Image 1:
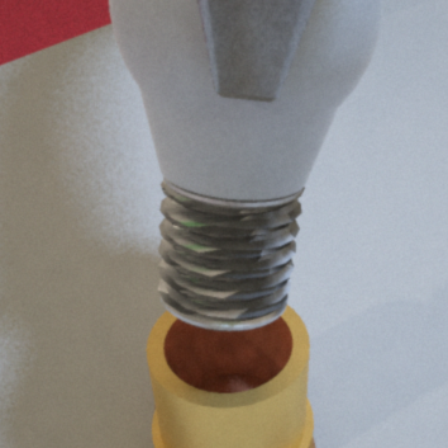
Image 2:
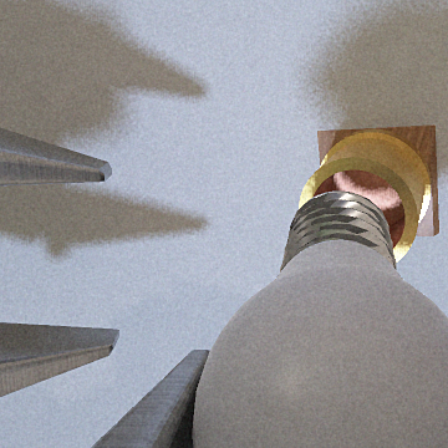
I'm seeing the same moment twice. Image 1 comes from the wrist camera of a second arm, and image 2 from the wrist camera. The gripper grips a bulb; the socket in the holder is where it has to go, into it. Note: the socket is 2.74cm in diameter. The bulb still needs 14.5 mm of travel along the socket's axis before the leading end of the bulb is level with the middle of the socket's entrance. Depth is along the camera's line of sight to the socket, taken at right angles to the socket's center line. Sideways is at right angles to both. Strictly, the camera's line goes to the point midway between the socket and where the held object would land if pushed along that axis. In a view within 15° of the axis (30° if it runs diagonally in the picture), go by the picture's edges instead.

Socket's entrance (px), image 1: (228, 342)
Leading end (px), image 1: (223, 298)
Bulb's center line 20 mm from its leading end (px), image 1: (231, 203)
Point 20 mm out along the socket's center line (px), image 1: (224, 271)
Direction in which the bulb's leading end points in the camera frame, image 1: [-0.11, 0.87, 0.47]
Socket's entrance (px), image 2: (356, 216)
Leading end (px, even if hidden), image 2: (338, 234)
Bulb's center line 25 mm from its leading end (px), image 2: (339, 293)
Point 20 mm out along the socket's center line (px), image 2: (340, 244)
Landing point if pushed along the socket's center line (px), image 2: (350, 215)
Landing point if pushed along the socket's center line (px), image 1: (227, 348)

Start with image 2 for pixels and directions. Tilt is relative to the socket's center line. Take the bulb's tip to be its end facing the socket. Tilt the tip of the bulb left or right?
Right
